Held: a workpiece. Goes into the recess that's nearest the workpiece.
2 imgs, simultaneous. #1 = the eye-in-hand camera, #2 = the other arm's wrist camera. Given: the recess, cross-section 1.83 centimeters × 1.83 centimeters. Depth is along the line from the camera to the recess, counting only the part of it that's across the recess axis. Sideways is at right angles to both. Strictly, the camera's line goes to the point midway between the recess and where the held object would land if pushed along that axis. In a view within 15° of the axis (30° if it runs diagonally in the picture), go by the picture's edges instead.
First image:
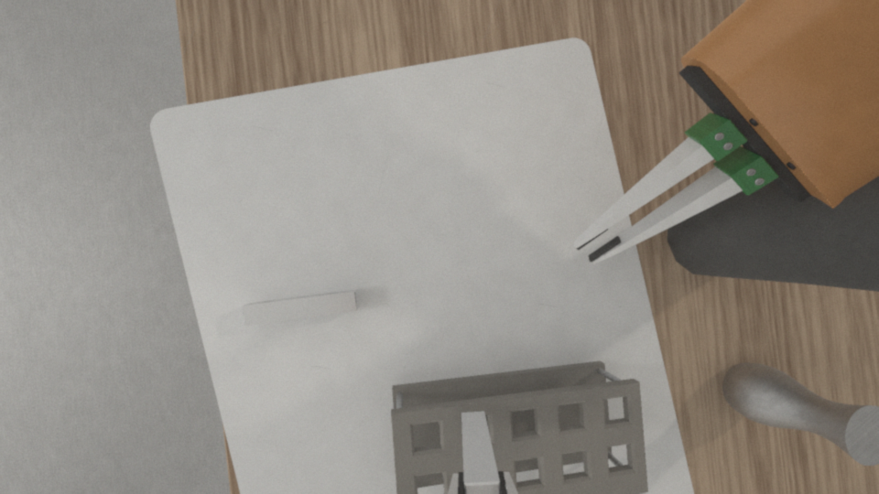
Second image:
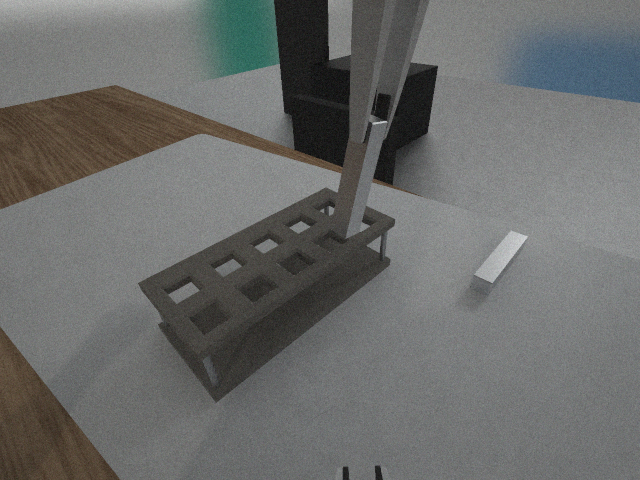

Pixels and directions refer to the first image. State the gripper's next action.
Swing the workpiece's back end 7° to the right and 9° further from the camera, pivoting on its tip. Move the workpiece 0.0120 m further from the camera. Then guide it straight in.
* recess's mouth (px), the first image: (477, 431)
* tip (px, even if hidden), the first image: (473, 423)
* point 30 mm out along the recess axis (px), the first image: (489, 456)
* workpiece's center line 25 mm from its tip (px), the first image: (475, 440)
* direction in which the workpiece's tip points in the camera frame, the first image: [0.05, 0.11, 0.99]
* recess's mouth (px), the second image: (329, 240)
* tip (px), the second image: (344, 231)
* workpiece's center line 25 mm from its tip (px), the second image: (351, 201)
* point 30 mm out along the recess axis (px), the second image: (328, 206)
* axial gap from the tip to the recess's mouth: 0.0112 m
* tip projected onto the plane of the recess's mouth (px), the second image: (344, 243)
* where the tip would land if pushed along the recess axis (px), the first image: (470, 415)
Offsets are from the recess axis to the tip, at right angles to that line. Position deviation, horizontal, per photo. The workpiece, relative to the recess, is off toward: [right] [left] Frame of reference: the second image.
Right
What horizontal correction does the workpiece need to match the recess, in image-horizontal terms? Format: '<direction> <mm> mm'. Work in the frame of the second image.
left 11.1 mm
